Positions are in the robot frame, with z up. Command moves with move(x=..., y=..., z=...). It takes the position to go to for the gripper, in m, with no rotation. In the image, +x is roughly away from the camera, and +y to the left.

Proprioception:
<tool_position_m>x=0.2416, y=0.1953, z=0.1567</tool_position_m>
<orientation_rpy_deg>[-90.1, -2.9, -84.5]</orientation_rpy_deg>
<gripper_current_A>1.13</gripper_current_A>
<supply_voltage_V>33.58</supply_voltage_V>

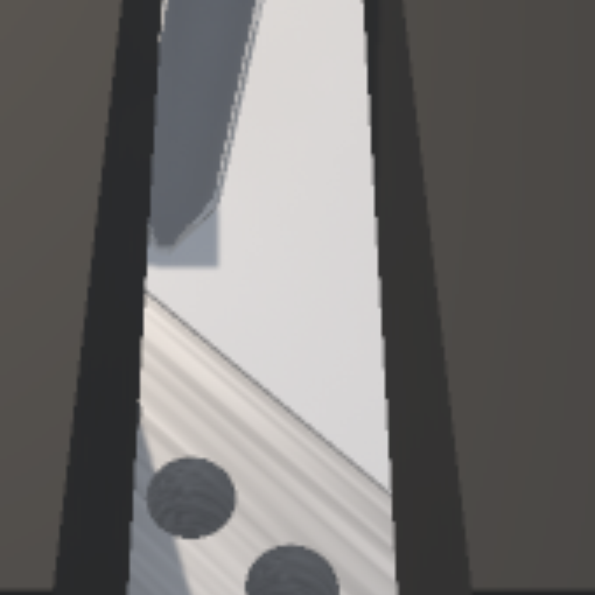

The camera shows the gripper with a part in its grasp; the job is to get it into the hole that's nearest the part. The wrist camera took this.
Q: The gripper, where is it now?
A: x=0.2416, y=0.1953, z=0.1567

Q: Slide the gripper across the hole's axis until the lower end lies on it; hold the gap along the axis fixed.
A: move(x=0.2421, y=0.1917, z=0.1567)
